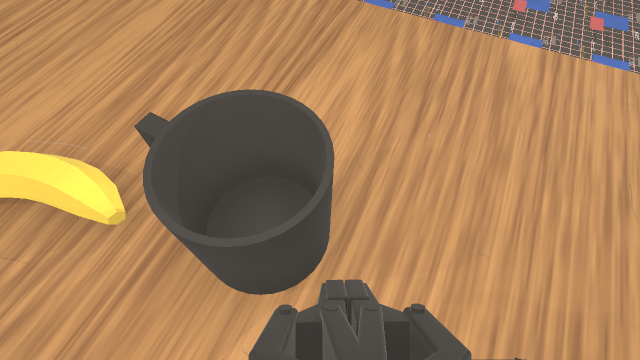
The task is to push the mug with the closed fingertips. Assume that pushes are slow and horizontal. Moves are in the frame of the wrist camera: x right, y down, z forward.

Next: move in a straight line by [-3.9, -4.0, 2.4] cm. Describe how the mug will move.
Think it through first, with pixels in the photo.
The push goes from [344, 305] to [260, 204].
In the photo, it goes mostly up.
The center of mass is at [249, 201]. Projected to the push's height, it's at [240, 176].
The push's line passes through the center of mass.
Pushing up, through the center of mass, slides it with almost no turn.
Answer: It slides along with almost no turn.

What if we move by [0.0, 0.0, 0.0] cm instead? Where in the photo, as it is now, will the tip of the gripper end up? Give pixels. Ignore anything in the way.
[344, 305]

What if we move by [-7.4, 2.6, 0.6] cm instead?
[174, 359]

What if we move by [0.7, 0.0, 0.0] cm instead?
[361, 305]

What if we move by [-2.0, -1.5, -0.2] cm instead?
[295, 270]
